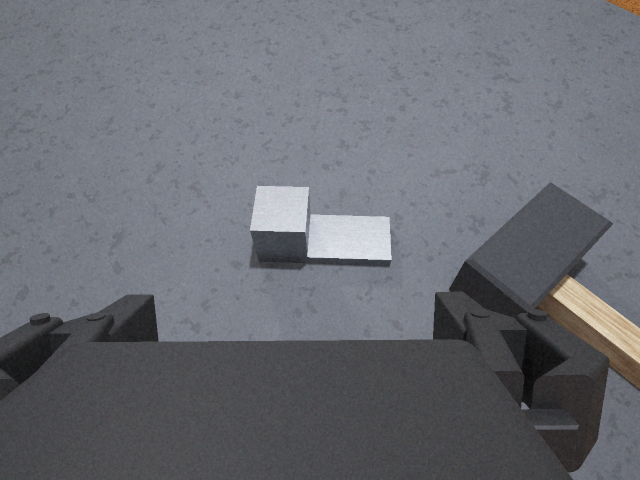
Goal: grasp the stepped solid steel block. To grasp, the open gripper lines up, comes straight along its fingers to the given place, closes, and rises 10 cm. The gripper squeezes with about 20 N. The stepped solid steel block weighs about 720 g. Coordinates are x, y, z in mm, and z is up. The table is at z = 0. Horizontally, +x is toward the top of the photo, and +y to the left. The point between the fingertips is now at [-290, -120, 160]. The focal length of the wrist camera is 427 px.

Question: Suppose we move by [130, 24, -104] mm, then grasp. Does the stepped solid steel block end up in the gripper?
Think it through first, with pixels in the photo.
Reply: Open fingertips: [210, 198] and [341, 197]
Their height above the table: 56 mm
Way in: clear.
Between the pads: nothing. They close 7 mm short of it.
Answer: No

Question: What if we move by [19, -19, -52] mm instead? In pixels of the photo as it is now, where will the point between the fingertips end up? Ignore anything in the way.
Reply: [344, 321]

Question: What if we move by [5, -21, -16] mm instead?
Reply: [356, 321]

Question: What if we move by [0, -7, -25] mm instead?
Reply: [316, 343]

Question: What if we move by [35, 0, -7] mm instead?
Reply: [298, 240]

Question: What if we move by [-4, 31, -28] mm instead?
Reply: [216, 356]

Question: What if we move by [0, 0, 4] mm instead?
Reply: [293, 315]

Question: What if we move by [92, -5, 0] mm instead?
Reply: [313, 121]

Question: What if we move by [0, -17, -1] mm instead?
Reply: [345, 320]
